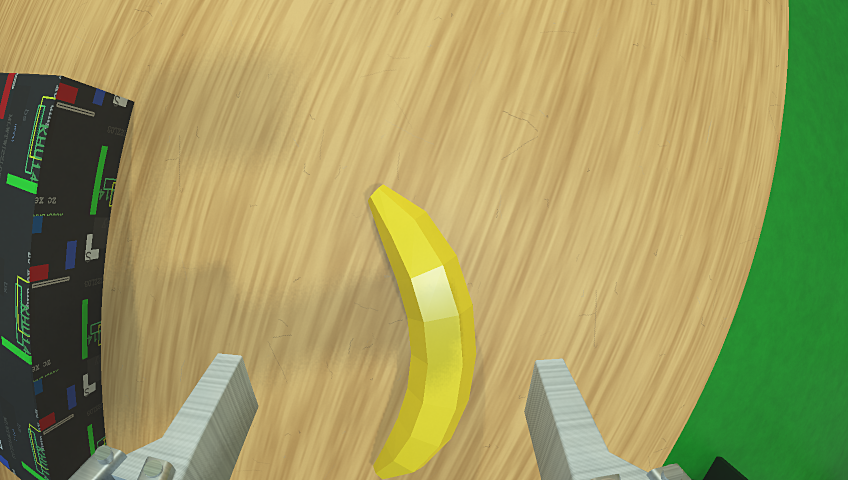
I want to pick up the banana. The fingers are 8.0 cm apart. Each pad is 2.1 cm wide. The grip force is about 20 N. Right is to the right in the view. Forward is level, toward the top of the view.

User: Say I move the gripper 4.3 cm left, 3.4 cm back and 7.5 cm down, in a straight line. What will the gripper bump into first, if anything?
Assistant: The banana
